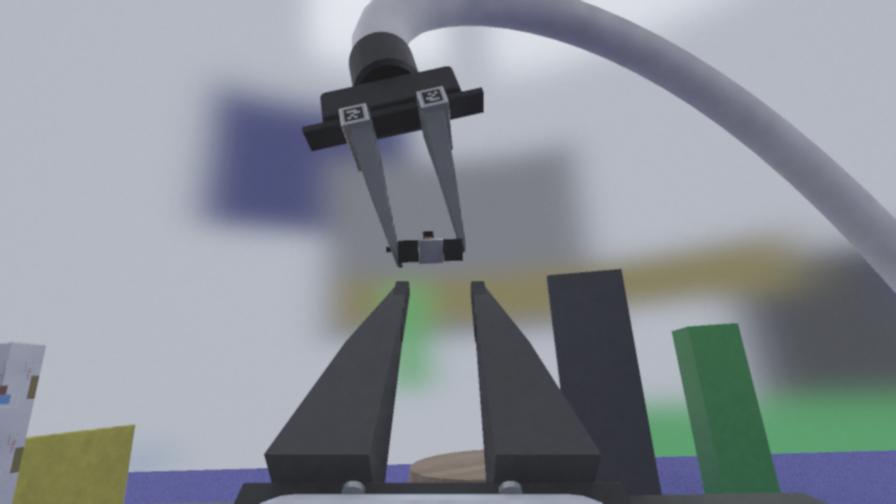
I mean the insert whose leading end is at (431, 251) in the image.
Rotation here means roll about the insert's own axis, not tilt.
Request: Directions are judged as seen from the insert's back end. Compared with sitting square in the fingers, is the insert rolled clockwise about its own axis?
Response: no
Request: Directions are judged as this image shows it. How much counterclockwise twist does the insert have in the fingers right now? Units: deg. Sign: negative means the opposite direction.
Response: -12
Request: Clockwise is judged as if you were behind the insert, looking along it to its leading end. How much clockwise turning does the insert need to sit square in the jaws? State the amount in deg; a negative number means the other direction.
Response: 12
